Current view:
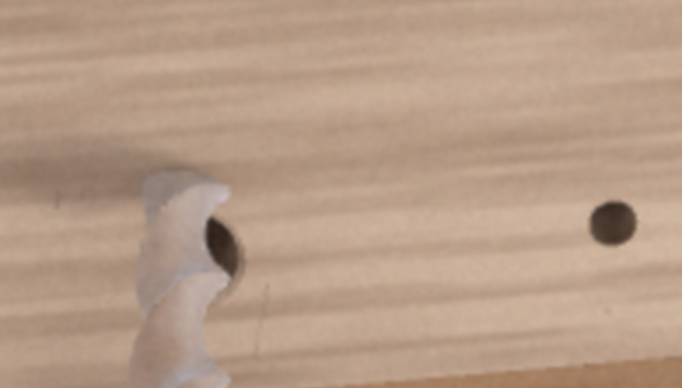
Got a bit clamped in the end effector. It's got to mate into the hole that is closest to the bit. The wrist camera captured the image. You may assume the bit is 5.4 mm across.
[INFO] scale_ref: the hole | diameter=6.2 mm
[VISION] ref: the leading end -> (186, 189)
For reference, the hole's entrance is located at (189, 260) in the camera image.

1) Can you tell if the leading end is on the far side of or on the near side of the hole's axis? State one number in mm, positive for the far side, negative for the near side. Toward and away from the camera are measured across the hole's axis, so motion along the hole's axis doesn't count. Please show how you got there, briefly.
Leading end at (186, 189), hole at (189, 260)
Gap along the axis ≈ 1.1 mm
Pushed straight in, it lands at (186, 182)
Its miss has a component of 77.0 px to the near side
Scale that way ≈ 15.05 px/mm
Offset = 77.0 / 15.05 = 5.1 mm
Answer: -5.1
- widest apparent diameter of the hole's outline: 100 px
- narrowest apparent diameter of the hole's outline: 91 px
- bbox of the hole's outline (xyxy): [139, 213, 238, 305]
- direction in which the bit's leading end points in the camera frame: [-0.08, -0.48, 0.87]
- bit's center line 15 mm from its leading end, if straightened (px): (182, 287)
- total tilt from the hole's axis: 0°
